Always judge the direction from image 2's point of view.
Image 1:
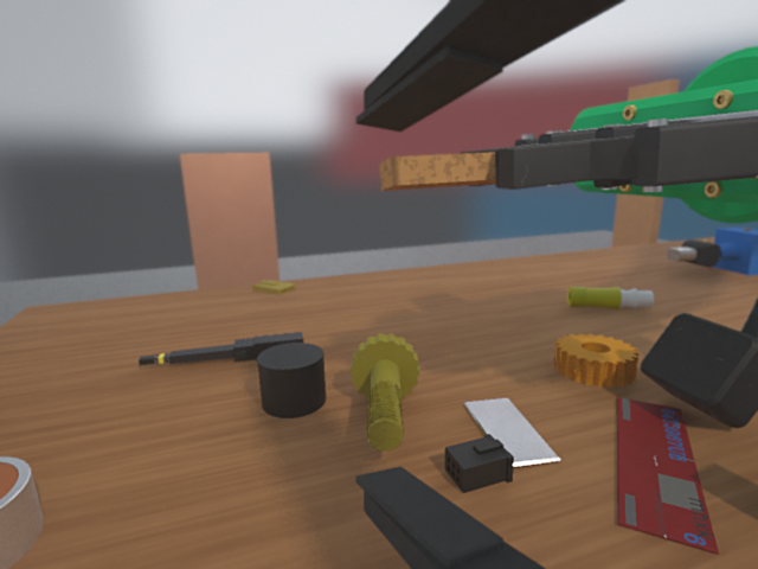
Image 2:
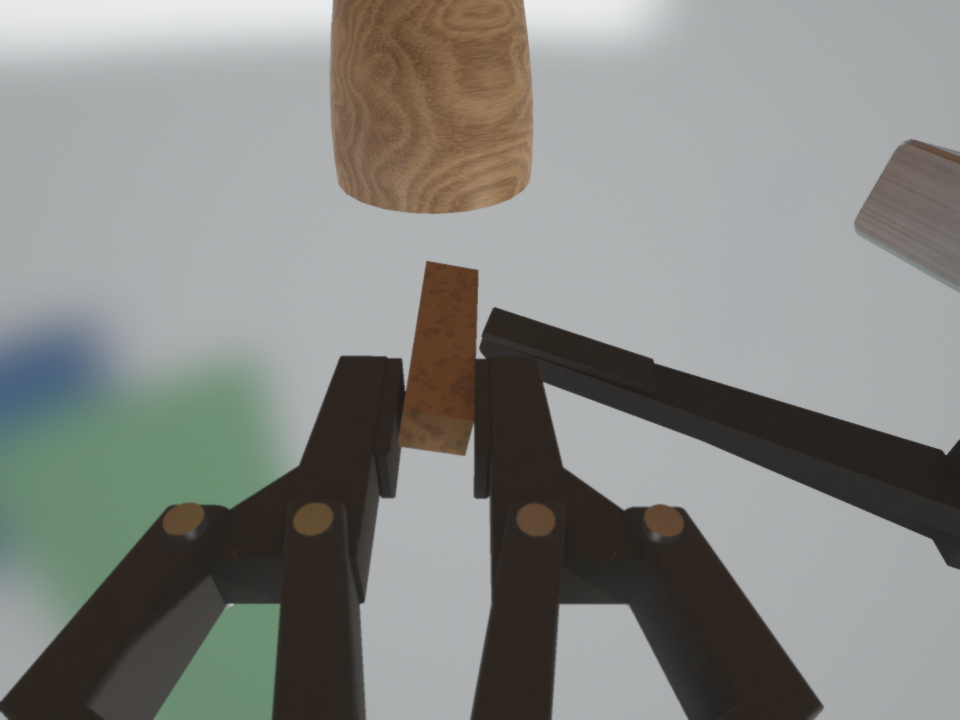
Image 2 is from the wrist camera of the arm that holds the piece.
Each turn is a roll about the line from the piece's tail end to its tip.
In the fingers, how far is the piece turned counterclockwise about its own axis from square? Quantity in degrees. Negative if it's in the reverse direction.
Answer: -10
